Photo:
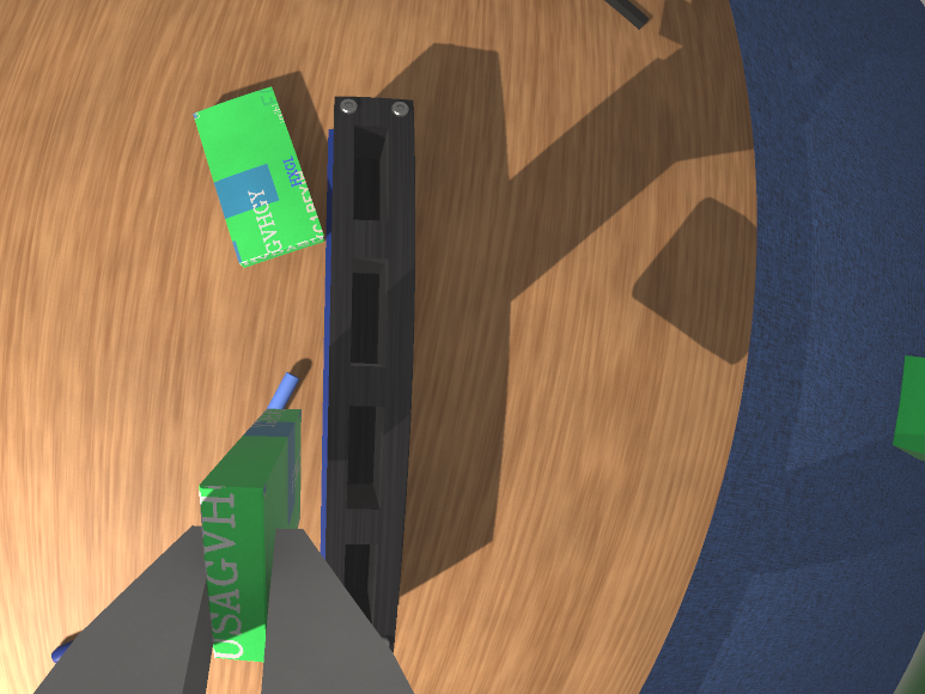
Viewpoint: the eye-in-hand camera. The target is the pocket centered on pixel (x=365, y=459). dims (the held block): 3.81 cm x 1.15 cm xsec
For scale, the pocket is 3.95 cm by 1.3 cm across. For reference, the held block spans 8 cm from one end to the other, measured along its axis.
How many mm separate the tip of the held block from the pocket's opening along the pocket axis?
Can't tell exactly from nearly end-on: about 9 to 28 mm. A side view would settle it.

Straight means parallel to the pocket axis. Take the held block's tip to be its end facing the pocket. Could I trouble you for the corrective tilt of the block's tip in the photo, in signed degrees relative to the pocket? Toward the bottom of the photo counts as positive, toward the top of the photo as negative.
+3°
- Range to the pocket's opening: 18.0 cm
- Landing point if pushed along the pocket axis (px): (288, 454)

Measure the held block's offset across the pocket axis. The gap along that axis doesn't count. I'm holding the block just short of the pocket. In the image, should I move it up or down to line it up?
down

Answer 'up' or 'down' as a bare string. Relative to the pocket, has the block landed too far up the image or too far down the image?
up

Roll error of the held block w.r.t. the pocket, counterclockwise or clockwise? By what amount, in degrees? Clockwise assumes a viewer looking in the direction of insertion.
0°
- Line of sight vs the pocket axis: 14°
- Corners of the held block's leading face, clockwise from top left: (268, 409), (300, 410), (299, 515), (269, 514)

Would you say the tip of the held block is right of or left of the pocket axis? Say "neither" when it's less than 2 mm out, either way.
Left
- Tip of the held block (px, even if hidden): (284, 464)

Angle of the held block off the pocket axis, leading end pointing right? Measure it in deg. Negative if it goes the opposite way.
1
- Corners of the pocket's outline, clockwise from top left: (349, 405), (384, 406), (380, 509), (346, 509)
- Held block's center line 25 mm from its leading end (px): (274, 487)
